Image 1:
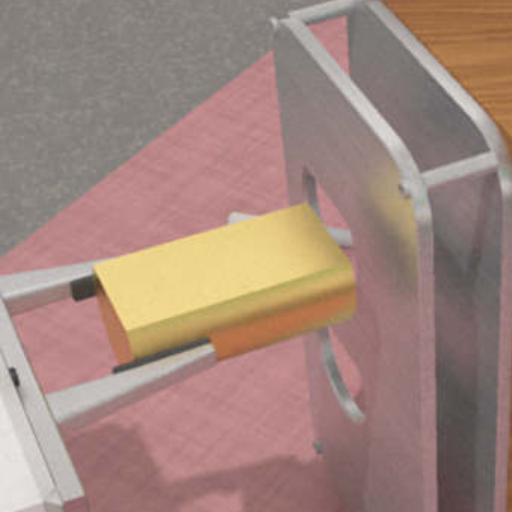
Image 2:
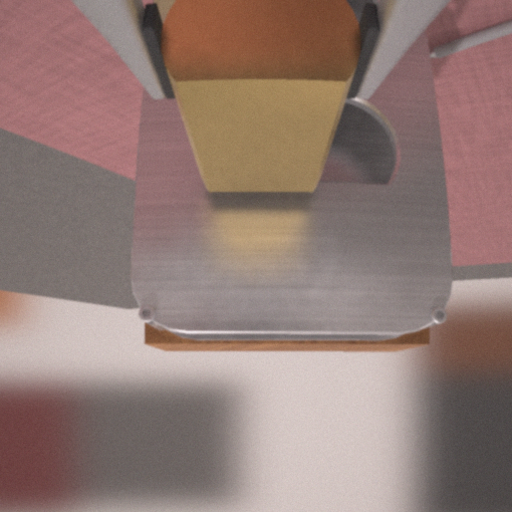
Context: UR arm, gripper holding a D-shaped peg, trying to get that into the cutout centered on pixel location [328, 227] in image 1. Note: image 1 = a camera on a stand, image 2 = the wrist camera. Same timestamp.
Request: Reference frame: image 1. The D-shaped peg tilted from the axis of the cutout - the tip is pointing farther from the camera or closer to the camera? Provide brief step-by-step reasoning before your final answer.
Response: If it were straight, the D-shaped peg would be seen about 75° from end-on
It's seen about 73° from end-on
Its tail end leans 75 - 73 = 2° closer to the camera, so its tip points farther from the camera
So: farther

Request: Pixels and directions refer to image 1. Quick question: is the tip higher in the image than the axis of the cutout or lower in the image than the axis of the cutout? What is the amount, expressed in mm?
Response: lower, 8.8 mm

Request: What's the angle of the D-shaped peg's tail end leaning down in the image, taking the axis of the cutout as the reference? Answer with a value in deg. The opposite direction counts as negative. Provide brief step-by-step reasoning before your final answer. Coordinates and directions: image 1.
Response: Tip at [329, 259]
50 mm back along its center line: [157, 312]
If it were straight, that would be at [157, 316]
The difference has a component of 3.5 px up in the image
At about 3.78 px/mm, that's 3.5 / 3.78 = 0.9 mm
Its tail end leans asin(0.9 / 50) = 1° that way, so its tip points down in the image
So: -1

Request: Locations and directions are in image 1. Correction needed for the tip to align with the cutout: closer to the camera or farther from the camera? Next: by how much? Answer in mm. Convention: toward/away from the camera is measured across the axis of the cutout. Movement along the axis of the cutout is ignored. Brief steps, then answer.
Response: Image 1: tip at [329, 259], cutout at [328, 227]
Image 2: tip at [261, 158], cutout at [337, 146]
Let g be the gap along the axis, d the offset away from image 1's camera, and s the offset downward in image 1
s ≈ 8.8 mm
In image 1 it looks 2.5 mm out along the axis: 0.96 g + 0.27 d = 2.5
In image 2 it looks -10.3 mm out along the axis: 0.45 g + 0.78 d + 0.43 s = -10.3
Solving: g = 9.2 mm, d = -23.3 mm
So: farther, 23.3 mm
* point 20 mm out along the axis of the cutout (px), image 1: [265, 247]
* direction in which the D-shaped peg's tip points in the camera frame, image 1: [0.91, -0.30, 0.30]
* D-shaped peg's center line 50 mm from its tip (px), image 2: [261, 66]
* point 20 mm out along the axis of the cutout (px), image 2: [348, 116]
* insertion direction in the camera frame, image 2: [-0.01, 0.04, 1.00]
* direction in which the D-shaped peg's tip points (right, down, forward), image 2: [0.00, 0.00, 1.00]
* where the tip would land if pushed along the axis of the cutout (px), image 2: [260, 170]
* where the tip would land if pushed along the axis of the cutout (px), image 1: [360, 249]
